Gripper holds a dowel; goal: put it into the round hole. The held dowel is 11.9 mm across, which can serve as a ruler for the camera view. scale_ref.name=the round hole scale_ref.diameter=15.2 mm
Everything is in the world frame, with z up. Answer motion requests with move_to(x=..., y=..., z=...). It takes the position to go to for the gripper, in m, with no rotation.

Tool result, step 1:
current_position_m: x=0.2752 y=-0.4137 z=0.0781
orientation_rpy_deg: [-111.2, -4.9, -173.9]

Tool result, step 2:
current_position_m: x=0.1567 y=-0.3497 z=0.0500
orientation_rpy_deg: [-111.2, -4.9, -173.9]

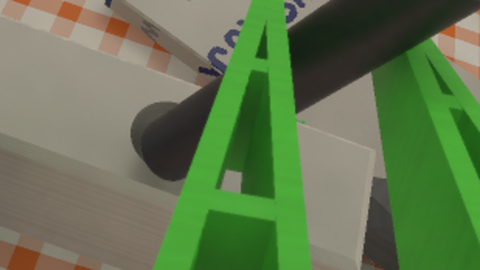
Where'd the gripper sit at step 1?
x=0.2752 y=-0.4137 z=0.0781
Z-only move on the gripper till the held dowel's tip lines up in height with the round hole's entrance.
move_to(x=0.1567, y=-0.3497, z=0.0468)
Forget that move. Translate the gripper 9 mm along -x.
move_to(x=0.1477, y=-0.3497, z=0.0500)
